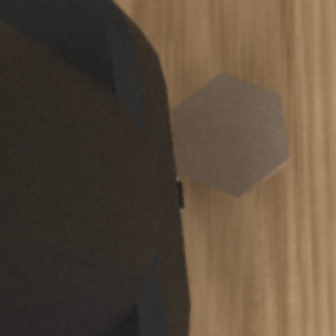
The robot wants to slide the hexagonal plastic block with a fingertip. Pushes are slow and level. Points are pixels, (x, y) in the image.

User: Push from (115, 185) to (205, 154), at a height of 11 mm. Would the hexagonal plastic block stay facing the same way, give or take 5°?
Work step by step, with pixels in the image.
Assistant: In the image, it goes mostly right.
The center of mass is at (235, 139).
The push's line passes through the center of mass.
Pushing right, through the center of mass, slides it with almost no turn.
Answer: Yes
